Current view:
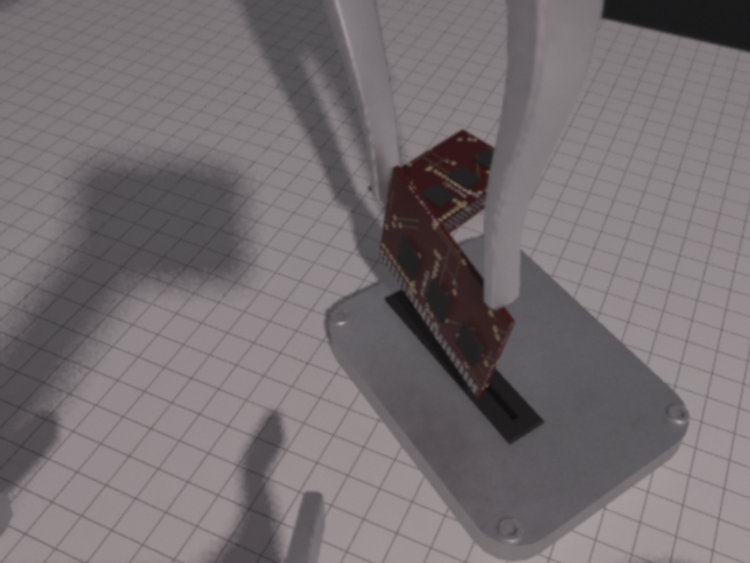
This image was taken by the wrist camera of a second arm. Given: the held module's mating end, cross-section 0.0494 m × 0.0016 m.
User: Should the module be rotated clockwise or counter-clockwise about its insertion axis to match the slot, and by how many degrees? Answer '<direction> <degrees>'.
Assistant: counter-clockwise 2

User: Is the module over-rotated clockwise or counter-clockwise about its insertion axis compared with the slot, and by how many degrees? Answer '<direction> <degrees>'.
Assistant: clockwise 2

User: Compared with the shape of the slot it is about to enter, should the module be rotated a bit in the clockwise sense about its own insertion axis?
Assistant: No

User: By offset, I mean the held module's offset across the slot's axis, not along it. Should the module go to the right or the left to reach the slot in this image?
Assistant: The right

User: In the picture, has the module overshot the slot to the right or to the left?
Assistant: It has overshot to the left.

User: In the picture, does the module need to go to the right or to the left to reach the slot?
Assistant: It needs to go to the right.

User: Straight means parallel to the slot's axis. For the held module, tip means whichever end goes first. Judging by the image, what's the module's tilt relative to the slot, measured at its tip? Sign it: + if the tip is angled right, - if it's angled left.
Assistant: -7°

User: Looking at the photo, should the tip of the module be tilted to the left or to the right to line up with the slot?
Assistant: To the right.

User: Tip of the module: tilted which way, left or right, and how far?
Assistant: 7° to the left

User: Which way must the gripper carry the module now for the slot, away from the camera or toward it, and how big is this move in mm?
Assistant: Away from the camera, 2.0 mm.

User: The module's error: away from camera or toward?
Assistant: Toward the camera.

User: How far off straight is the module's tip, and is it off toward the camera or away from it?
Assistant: 8°, away from the camera

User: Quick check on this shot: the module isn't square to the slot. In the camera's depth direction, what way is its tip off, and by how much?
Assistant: Away from the camera, 8°
